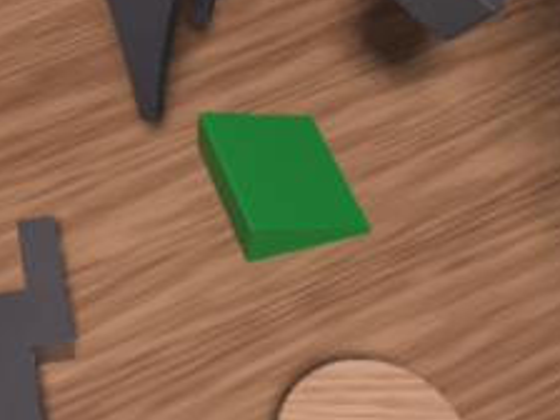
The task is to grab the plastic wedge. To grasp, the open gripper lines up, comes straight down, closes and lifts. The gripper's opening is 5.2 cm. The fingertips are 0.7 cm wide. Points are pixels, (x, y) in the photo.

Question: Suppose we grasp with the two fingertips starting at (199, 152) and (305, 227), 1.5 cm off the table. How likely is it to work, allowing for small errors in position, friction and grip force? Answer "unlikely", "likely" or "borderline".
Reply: unlikely
